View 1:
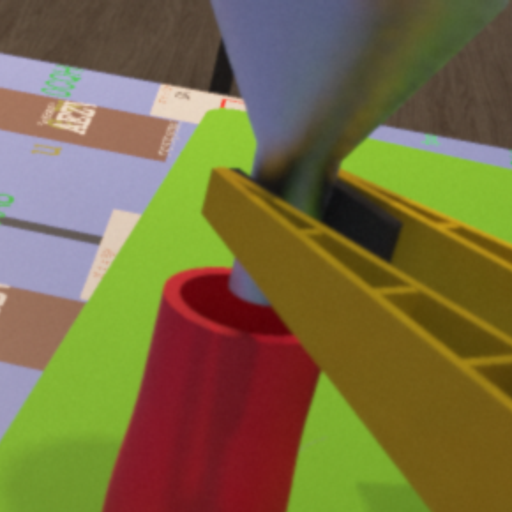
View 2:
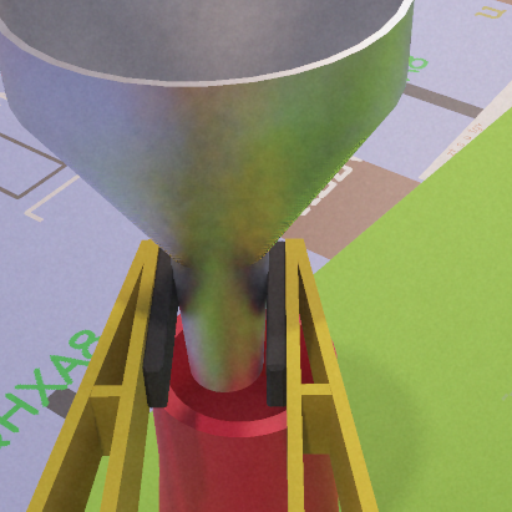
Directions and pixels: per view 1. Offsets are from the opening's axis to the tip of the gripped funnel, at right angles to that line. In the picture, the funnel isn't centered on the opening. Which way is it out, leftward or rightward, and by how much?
Rightward, 1.3 mm
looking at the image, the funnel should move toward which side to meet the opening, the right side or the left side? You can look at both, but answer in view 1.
the left side
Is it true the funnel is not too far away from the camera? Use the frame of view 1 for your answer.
Yes
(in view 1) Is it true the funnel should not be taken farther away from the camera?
No
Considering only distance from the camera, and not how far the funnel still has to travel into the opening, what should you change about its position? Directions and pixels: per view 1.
Move it farther from the camera
